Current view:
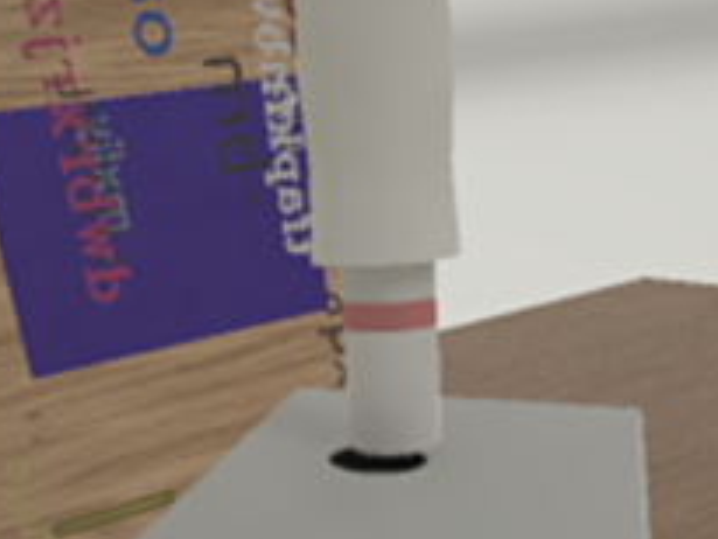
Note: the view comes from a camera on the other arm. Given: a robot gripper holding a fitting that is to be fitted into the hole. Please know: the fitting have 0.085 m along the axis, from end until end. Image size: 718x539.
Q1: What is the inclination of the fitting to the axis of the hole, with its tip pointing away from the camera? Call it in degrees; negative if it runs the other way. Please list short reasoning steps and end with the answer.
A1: If it were straight, the fitting would be seen about 73° from end-on
It's seen about 76° from end-on
Its tail end leans 76 - 73 = 3° away from the camera, so its tip points towards the camera
So: -3
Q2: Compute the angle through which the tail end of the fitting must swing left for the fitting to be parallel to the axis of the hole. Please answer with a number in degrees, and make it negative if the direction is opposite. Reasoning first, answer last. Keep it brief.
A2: Tip at (396, 443)
30 mm back along its center line: (377, 91)
If it were straight, that would be at (402, 90)
The difference has a component of 25.7 px left
At about 12.05 px/mm, that's 25.7 / 12.05 = 2.1 mm
Its tail end leans asin(2.1 / 30) = 4° that way, so its tip points right
So: -4
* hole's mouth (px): (378, 459)
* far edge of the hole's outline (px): (378, 444)
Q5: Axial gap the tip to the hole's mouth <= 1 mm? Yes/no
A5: yes
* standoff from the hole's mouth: 0.5 mm
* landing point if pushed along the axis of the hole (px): (396, 448)
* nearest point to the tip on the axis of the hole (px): (378, 453)
